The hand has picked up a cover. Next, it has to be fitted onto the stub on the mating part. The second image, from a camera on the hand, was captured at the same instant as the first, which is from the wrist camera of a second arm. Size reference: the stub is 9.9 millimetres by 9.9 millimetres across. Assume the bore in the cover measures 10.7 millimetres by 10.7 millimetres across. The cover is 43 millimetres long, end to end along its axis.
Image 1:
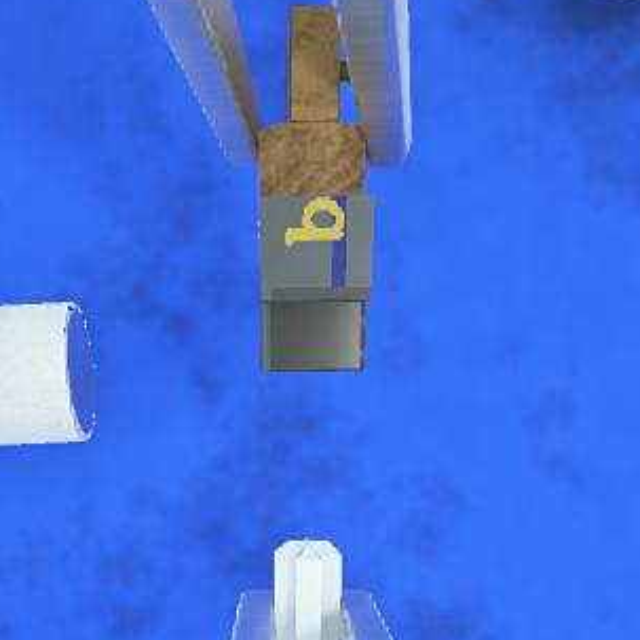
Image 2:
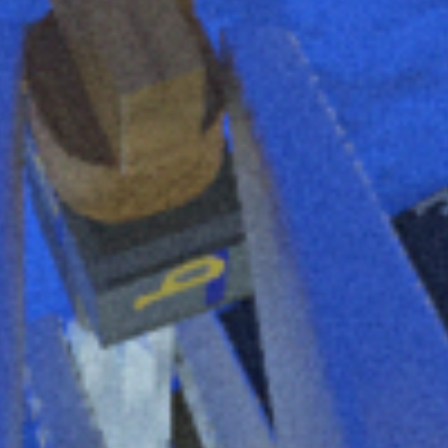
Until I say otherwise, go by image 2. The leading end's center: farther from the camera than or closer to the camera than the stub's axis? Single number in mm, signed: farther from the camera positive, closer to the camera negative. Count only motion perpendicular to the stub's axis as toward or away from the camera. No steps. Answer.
-3.4
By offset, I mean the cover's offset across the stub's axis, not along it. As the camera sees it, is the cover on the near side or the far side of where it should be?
the near side
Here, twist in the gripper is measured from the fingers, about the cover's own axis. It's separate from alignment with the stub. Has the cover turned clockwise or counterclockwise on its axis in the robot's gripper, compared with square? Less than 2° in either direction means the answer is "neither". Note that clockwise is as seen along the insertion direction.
counterclockwise
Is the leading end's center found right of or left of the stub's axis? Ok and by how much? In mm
right, 1.0 mm
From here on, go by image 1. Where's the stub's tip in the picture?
(307, 540)
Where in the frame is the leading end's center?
(310, 371)
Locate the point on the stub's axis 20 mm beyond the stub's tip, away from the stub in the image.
(309, 405)
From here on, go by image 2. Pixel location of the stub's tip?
(120, 310)
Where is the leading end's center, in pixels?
(130, 239)
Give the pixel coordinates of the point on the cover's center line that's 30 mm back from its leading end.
(123, 74)
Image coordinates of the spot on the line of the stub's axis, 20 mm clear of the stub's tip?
(118, 227)
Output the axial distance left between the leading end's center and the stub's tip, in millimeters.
24.9 mm
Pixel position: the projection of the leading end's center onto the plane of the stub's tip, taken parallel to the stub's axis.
(131, 342)
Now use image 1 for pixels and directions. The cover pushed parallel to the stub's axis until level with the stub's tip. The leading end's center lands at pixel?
(307, 545)
